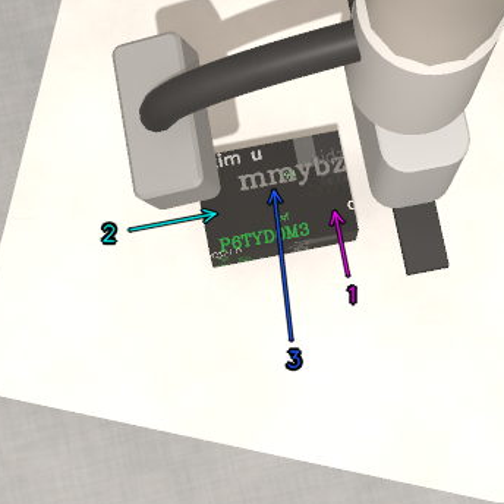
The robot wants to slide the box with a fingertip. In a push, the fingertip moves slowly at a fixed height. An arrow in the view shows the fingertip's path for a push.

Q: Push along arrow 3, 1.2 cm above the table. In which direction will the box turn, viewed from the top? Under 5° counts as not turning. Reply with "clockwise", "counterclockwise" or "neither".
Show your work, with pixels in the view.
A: The push goes from (291, 339) to (273, 190).
In the view, it goes mostly up.
The center of mass is at (274, 199).
The push's line passes through the center of mass.
Pushing up, through the center of mass, slides it with almost no turn.
Answer: neither
